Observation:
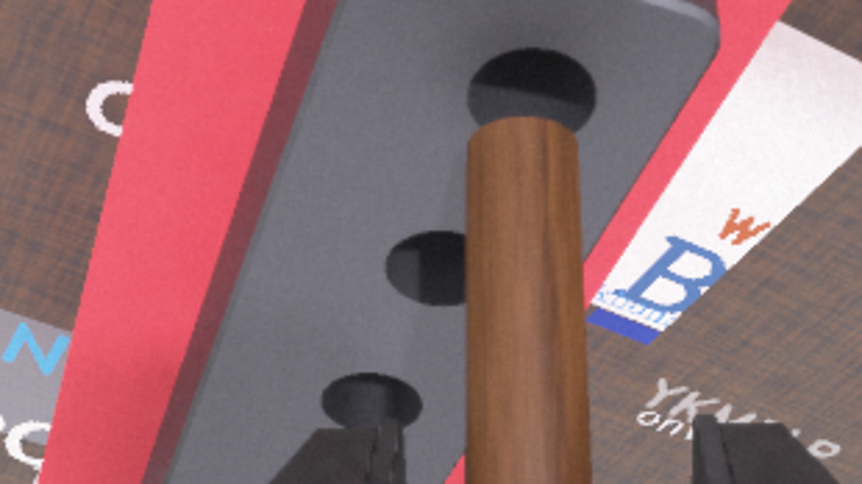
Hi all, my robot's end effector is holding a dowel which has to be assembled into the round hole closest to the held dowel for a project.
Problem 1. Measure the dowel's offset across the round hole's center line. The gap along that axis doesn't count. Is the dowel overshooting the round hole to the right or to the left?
left

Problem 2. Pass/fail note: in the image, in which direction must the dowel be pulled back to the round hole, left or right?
Right

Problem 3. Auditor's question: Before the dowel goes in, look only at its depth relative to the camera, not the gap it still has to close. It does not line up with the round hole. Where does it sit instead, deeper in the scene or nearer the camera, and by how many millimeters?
Deeper in the scene, 2.6 mm

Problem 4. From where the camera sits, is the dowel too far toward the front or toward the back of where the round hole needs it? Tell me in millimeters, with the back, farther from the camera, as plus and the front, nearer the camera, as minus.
+2.6 mm

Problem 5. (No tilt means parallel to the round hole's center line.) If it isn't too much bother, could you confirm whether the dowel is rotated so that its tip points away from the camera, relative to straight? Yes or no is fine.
No

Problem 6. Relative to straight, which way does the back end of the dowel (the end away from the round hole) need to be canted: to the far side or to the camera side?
Camera side

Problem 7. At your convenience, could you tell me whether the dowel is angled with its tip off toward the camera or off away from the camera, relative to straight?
Toward
